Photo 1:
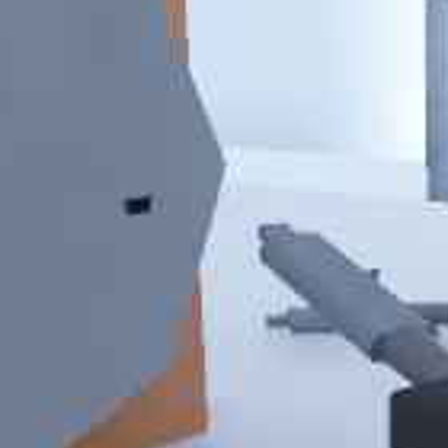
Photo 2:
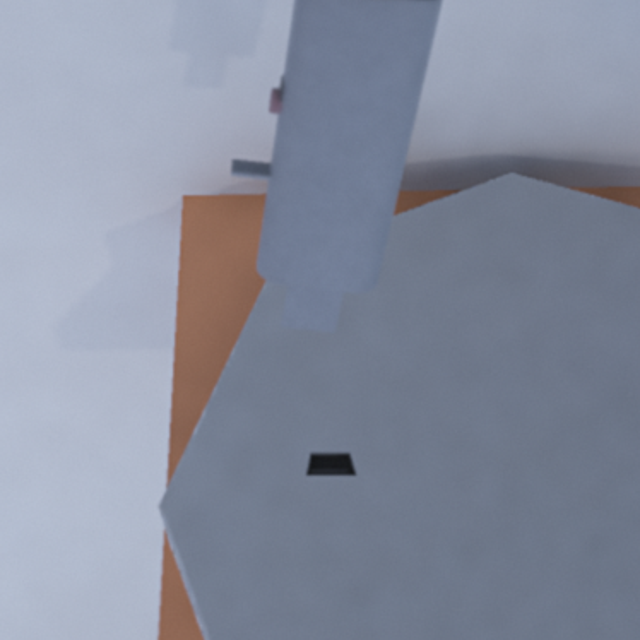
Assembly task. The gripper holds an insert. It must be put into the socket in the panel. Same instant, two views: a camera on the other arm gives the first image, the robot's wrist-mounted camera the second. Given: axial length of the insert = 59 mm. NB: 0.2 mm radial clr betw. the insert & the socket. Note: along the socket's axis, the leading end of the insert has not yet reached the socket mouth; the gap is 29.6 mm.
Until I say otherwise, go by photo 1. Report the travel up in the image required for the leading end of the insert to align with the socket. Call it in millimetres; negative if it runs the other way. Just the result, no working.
0.3
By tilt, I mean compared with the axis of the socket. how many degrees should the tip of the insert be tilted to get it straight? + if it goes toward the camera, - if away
+2.9°
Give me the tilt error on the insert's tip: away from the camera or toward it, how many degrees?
Away from the camera, 2.9°
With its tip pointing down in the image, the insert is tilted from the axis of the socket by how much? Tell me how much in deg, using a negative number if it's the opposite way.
-20.6
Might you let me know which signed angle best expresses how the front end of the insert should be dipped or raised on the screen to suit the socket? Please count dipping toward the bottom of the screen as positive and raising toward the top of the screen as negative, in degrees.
+20.6°
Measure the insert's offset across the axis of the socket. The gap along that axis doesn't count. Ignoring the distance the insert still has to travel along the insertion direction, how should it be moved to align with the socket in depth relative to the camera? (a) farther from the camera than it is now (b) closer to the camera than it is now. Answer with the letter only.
b
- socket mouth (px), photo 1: (138, 205)
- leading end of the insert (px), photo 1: (269, 229)
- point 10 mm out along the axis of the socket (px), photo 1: (174, 211)
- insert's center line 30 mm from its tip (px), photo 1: (391, 334)
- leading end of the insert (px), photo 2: (307, 322)
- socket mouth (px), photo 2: (330, 464)
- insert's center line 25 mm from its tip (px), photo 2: (353, 75)
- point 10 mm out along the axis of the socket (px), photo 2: (333, 426)
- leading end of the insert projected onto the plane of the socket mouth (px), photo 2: (304, 455)
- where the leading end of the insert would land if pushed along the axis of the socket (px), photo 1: (153, 209)
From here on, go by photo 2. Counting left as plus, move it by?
-3.0 mm
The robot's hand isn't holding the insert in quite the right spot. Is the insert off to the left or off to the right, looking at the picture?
It's off to the left.
